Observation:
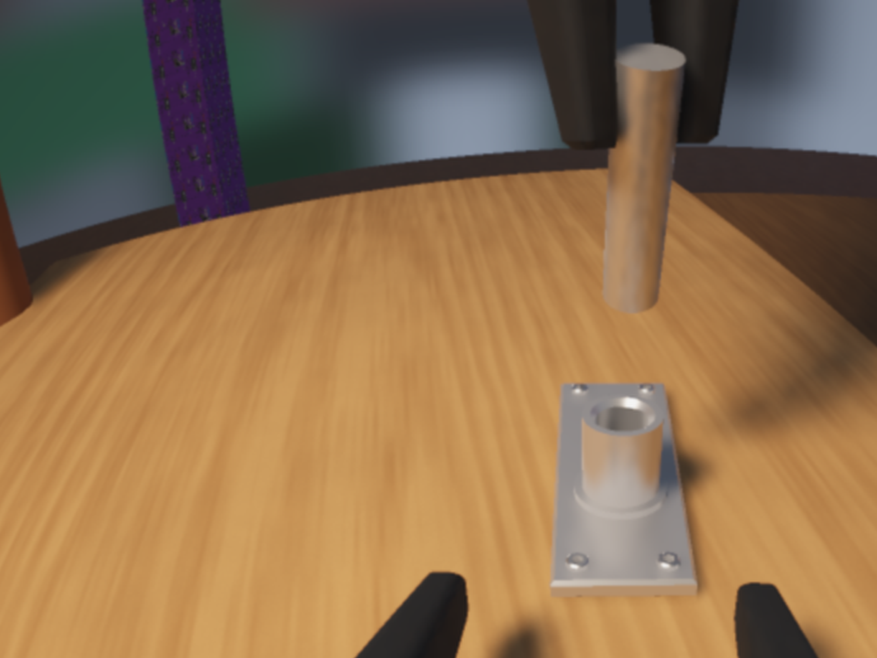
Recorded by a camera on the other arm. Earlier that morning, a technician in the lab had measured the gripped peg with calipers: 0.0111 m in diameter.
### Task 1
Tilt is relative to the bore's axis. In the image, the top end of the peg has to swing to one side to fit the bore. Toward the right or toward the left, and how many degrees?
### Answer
Toward the left, 2°
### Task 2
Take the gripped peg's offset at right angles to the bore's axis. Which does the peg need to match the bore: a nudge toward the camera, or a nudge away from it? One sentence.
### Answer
It needs a nudge toward the camera.
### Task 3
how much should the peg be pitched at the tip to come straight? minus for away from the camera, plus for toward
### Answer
+19°
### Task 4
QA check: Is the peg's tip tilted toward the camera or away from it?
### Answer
The tip is tilted 19° away from the camera.
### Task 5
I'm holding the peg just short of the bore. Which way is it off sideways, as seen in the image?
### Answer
Right.
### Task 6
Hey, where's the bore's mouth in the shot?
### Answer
[622, 414]
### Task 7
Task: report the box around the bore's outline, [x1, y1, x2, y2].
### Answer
[596, 401, 649, 428]
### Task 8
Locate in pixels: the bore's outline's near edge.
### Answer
[622, 428]
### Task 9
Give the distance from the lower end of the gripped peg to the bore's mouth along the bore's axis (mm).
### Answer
26.3 mm
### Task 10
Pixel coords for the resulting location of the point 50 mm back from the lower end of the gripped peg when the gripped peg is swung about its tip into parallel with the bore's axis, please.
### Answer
[637, 44]
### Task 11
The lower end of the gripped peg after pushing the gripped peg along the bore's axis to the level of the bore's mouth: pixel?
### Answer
[627, 406]
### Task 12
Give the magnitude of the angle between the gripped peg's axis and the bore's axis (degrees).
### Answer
19°
